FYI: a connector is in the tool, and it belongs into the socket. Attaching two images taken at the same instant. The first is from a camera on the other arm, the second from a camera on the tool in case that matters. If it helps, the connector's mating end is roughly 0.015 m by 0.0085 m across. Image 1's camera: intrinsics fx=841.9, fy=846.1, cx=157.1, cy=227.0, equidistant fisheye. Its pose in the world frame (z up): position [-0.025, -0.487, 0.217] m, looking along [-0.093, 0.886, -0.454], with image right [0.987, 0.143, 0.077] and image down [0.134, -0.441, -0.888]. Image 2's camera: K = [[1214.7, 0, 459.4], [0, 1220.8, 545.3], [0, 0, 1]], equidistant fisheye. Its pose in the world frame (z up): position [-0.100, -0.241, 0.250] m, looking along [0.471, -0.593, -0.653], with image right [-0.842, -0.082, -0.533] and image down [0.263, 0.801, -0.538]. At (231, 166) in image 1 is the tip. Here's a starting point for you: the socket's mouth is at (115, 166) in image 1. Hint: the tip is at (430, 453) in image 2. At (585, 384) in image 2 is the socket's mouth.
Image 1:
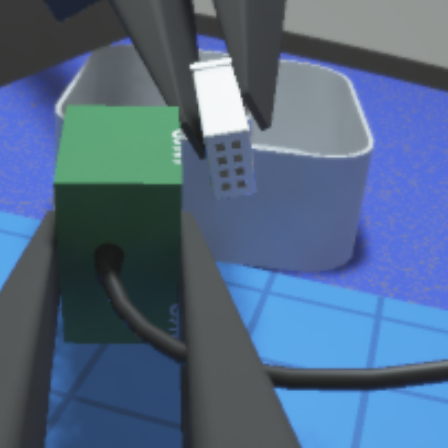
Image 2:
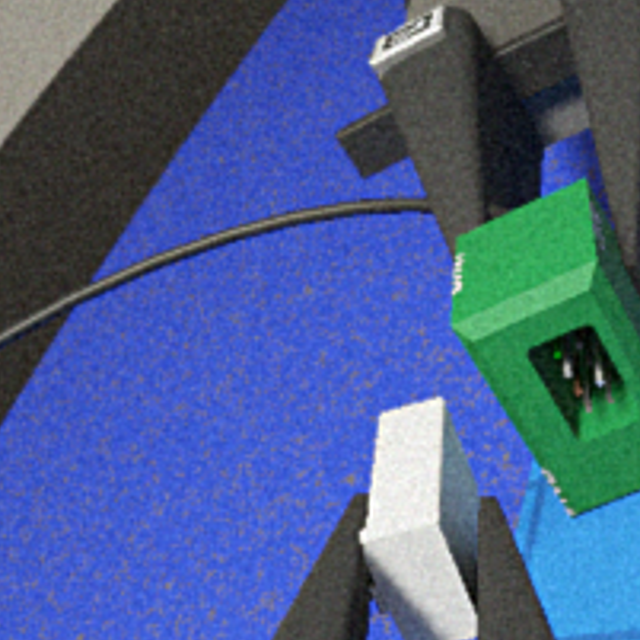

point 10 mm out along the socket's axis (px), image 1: (116, 138)
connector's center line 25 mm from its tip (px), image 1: (217, 99)
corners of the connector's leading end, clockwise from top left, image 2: (378, 413), (443, 395), (480, 491), (418, 506)
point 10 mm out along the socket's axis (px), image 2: (589, 432)
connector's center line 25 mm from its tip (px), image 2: (422, 579)
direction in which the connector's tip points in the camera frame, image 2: [0.02, -0.61, 0.79]
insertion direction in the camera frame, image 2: [0.03, -0.65, 0.76]
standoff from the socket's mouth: 0.5 mm
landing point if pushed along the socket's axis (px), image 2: (430, 450)
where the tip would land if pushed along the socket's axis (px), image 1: (231, 167)
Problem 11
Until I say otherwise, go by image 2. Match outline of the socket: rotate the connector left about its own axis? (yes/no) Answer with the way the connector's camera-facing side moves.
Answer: yes
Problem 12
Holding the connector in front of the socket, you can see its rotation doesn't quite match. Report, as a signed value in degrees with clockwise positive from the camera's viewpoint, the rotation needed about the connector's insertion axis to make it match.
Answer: -11 degrees
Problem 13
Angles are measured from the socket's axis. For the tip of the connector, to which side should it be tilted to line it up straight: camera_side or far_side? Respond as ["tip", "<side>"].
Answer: ["tip", "camera_side"]
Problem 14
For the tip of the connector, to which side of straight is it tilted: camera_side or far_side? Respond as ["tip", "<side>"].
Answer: ["tip", "far_side"]
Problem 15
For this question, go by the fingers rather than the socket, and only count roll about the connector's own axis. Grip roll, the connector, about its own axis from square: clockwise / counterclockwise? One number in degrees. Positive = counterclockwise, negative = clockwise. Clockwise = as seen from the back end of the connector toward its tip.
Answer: +19
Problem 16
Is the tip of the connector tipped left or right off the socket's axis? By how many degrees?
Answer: left, 1°
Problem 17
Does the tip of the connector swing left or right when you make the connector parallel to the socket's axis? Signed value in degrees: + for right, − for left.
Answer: +1
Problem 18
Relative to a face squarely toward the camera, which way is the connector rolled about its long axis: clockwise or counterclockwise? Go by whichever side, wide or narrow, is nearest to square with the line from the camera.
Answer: counterclockwise
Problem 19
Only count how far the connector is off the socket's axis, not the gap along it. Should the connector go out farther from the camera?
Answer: No
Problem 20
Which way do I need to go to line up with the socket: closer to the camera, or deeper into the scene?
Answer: Closer to the camera.
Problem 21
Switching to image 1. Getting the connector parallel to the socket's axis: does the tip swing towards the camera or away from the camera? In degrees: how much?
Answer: towards, 2°
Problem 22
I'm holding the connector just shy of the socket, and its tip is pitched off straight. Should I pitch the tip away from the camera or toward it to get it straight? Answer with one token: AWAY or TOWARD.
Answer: TOWARD
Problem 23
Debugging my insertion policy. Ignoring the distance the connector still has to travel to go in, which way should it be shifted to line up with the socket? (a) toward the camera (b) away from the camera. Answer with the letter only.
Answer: a
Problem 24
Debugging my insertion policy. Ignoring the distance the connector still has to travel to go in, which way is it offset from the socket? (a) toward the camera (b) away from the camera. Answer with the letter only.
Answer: b
